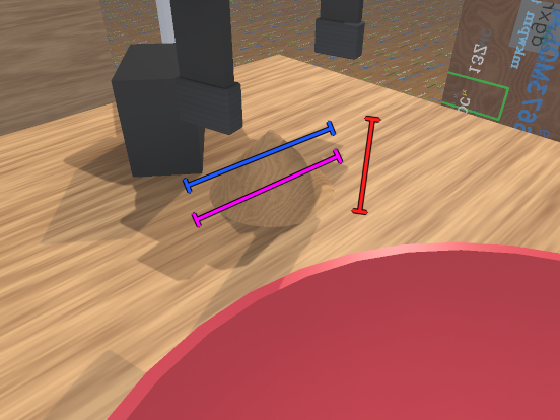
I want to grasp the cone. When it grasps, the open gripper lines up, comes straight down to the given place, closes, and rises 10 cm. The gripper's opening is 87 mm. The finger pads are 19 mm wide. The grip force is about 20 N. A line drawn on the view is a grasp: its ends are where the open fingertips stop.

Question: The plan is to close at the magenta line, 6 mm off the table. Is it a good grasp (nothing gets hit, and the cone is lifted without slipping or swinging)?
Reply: No.
